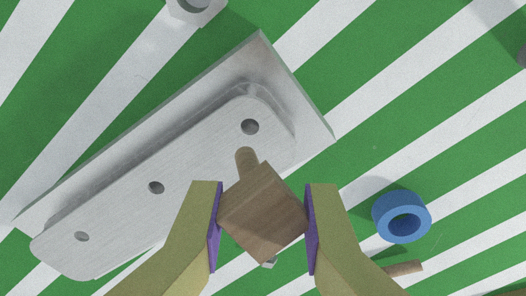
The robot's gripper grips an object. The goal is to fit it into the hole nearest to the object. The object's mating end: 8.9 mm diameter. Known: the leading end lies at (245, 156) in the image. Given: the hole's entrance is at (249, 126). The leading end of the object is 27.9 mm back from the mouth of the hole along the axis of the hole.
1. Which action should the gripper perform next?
Tilt the object's tail end 9° left and 12° to the far side, pivoting on its leading end. Move the object 0.0006 m right and 0.0015 m to the far side. Then slide it straight in.
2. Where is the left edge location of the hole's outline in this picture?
(240, 125)
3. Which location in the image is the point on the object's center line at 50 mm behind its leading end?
(267, 224)
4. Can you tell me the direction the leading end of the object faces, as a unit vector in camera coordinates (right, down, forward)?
[-0.17, -0.35, 0.92]
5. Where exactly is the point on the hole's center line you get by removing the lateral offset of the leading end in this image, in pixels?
(246, 159)
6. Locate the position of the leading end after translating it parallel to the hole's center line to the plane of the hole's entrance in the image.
(248, 124)
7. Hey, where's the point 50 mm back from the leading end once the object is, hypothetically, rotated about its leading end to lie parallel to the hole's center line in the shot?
(234, 253)
